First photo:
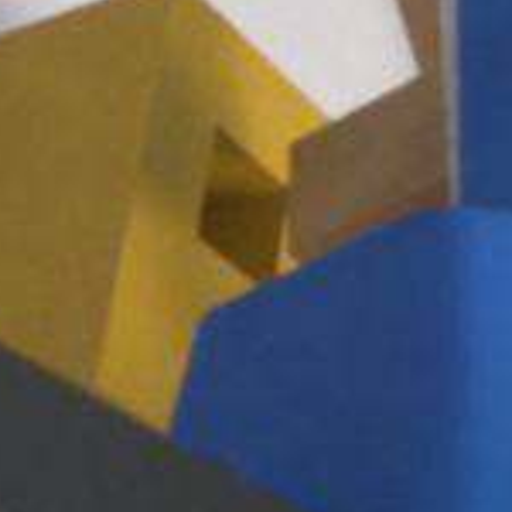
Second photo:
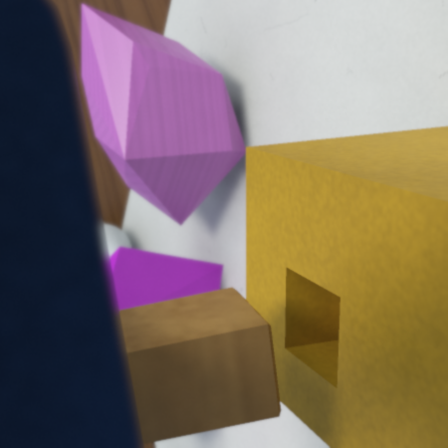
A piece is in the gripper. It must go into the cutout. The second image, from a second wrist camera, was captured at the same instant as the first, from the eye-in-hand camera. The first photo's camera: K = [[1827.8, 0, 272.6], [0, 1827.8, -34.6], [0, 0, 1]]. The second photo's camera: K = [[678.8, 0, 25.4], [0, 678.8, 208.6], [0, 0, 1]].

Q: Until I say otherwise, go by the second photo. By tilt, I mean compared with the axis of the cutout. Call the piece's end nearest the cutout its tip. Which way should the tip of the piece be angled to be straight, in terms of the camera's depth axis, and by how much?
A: Away from the camera, 10°
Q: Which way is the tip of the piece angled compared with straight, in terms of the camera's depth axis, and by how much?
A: Toward the camera, 10°
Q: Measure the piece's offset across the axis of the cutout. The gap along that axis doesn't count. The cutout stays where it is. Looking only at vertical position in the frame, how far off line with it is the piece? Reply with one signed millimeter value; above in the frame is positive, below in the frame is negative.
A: -1.5 mm
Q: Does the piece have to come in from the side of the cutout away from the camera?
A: No
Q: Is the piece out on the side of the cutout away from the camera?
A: No
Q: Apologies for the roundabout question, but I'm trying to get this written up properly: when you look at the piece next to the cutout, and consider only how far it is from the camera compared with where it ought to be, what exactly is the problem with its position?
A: It's too close to the camera
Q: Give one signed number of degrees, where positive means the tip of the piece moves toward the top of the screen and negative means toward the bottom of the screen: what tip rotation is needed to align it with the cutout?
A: -3
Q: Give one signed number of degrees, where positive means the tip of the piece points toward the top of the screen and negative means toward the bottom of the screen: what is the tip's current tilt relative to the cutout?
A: 3
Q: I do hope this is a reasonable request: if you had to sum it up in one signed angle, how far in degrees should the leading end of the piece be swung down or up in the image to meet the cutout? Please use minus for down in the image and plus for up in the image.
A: -3°
